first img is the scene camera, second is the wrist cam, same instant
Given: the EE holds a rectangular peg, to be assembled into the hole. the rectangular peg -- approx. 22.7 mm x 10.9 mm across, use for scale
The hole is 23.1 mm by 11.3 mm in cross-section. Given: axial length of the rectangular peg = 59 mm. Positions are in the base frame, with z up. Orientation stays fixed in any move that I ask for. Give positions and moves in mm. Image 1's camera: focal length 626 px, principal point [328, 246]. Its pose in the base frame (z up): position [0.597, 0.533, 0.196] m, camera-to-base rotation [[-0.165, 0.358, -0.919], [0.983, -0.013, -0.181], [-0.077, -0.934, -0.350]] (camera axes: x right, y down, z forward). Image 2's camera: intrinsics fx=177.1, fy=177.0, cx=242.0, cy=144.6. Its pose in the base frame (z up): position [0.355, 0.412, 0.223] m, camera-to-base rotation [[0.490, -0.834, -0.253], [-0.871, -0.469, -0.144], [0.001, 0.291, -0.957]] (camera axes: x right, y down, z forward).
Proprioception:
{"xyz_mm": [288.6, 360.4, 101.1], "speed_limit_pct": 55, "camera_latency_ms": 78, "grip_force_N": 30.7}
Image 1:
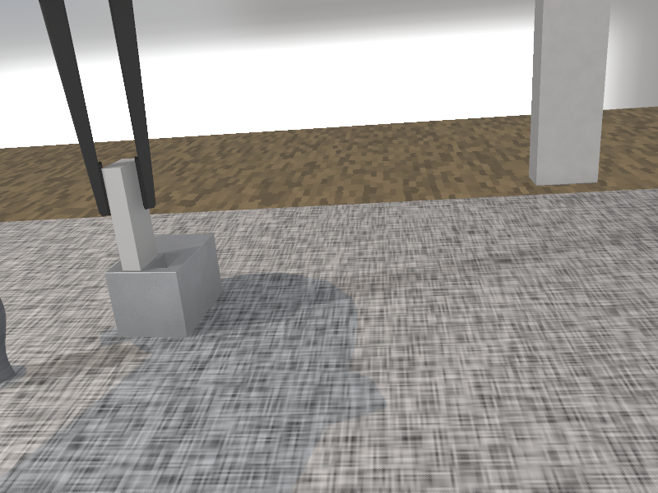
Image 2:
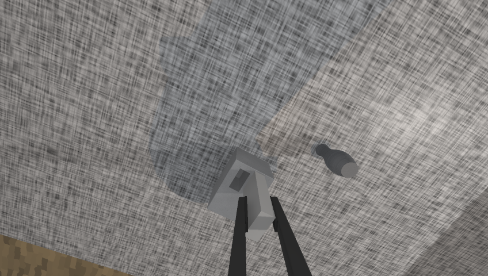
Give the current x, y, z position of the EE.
[288.6, 360.4, 101.1]

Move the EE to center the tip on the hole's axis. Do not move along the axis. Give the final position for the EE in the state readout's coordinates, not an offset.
[283.8, 373.7, 101.1]
